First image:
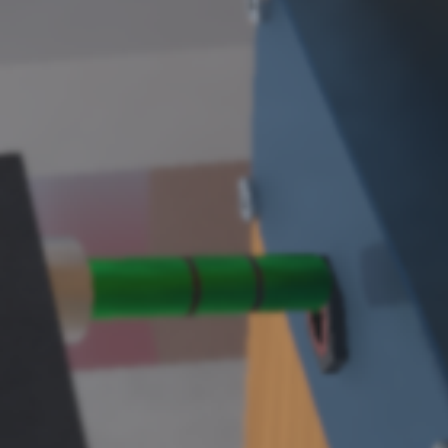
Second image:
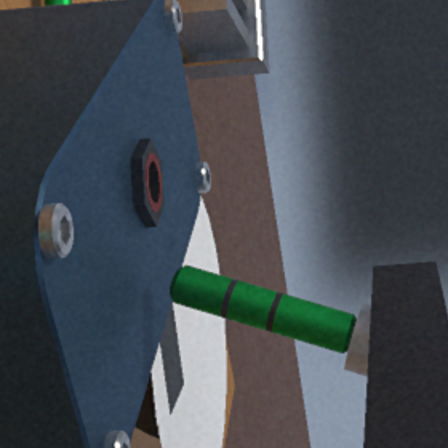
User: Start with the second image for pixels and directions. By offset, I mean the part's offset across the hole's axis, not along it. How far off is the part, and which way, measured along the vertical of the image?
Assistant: 16.3 mm toward the bottom
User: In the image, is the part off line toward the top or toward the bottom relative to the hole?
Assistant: Toward the bottom
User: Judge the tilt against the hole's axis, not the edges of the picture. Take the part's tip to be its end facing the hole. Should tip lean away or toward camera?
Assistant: toward
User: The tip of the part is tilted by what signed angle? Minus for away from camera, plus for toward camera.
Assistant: -3°
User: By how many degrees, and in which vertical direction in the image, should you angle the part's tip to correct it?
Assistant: 20° down
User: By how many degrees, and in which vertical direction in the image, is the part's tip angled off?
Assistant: 20° up
